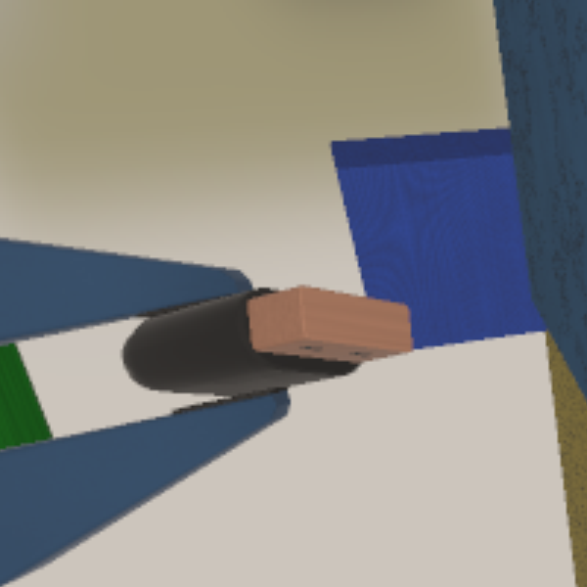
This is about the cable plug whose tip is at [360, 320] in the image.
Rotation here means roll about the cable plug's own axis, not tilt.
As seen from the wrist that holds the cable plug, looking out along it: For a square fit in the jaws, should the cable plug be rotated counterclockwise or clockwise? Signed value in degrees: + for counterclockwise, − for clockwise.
-15
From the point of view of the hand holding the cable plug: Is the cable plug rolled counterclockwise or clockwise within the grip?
Counterclockwise
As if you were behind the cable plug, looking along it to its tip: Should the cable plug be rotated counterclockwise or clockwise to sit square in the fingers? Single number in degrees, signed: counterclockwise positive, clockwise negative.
-15
